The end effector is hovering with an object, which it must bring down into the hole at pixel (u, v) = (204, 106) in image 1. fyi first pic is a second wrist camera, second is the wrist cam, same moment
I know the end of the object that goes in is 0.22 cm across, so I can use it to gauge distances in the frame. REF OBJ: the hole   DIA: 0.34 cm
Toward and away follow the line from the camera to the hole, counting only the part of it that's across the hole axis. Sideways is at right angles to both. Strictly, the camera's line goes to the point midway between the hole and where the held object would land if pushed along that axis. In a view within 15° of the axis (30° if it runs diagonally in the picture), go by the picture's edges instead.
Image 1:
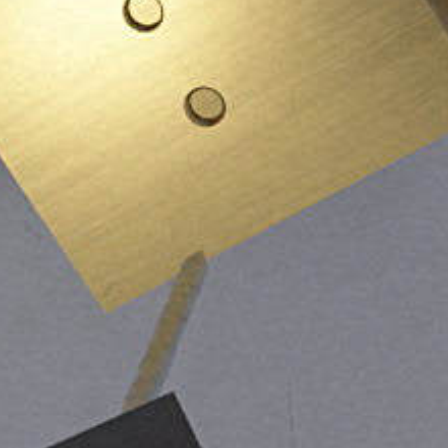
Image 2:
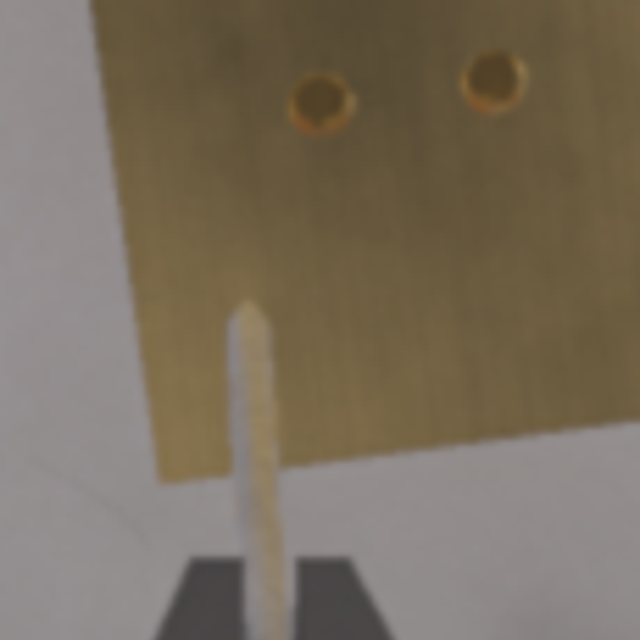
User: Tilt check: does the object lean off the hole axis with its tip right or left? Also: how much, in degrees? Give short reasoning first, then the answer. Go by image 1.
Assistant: Tip at (201,251)
20 mm back along its center line: (158,358)
If it were straight, that would be at (153,356)
The difference has a component of 4.9 px right
At about 13.21 px/mm, that's 4.9 / 13.21 = 0.4 mm
Its rear end leans asin(0.4 / 20) = 1° that way, so its tip points left
=> left, 1°
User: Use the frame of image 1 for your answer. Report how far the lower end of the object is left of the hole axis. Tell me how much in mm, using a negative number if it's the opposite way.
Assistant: -5.6
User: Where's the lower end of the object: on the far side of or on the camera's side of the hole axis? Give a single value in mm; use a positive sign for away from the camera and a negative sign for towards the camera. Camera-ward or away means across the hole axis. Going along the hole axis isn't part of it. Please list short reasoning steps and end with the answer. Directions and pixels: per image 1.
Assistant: Image 1: tip at (201,251), hole at (204,106)
Image 2: tip at (246,302), hole at (321,104)
Let g be the gap along the axis, d the offset away from image 1's camera, and s the offset to the right in image 1
s ≈ 5.6 mm
In image 1 it looks 11.0 mm out along the axis: 0.38 g + 0.92 d - 0.04 s = 11.0
In image 2 it looks 9.8 mm out along the axis: 0.36 g - 0.8 d + 0.47 s = 9.8
Solving: g = 24.5 mm, d = 2.1 mm
=> +2.1
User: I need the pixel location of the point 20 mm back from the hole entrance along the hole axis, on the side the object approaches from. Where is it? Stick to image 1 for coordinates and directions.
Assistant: (163,183)
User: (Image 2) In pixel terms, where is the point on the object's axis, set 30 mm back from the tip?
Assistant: (263,600)
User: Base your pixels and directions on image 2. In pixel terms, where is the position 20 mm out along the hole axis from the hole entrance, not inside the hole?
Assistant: (342,233)
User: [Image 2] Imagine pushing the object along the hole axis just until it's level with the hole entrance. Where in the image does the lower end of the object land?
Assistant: (232,135)
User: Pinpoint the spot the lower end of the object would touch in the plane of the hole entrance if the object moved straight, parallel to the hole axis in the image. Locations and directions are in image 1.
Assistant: (247,150)
